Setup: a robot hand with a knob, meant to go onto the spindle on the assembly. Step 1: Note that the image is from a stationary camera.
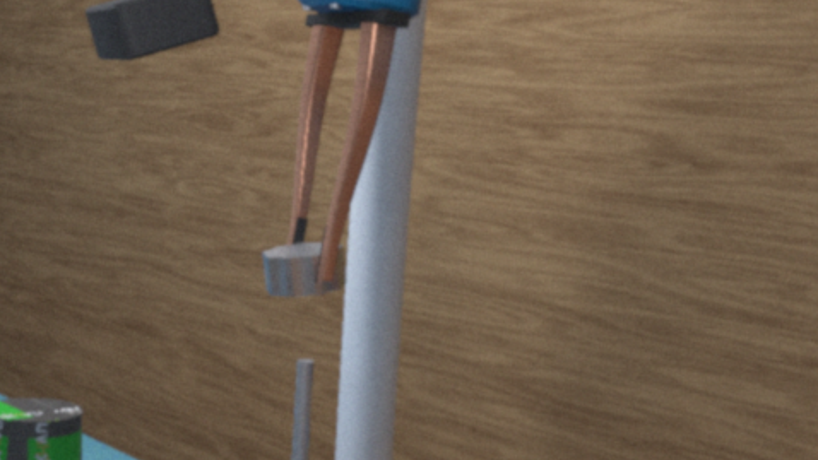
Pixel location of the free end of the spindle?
[305, 360]

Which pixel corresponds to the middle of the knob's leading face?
[306, 288]

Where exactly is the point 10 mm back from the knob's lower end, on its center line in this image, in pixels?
[304, 265]

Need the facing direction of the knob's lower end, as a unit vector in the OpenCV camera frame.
[0.10, 0.99, 0.11]

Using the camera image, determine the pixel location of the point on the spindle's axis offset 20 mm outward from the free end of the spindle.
[308, 315]

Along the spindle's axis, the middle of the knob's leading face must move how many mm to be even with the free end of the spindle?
32 mm

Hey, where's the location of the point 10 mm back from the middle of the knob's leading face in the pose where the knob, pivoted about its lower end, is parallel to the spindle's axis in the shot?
[307, 265]

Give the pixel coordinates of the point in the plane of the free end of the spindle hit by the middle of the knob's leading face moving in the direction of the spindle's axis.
[302, 360]

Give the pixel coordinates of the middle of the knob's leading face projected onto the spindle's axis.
[309, 288]

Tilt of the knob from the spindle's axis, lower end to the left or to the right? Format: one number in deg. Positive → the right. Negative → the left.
9

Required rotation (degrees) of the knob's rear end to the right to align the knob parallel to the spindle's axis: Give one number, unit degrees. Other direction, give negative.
9

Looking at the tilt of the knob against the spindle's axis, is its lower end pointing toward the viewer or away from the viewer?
away

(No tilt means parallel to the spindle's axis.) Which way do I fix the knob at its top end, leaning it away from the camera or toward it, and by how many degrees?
Away from the camera, 3°
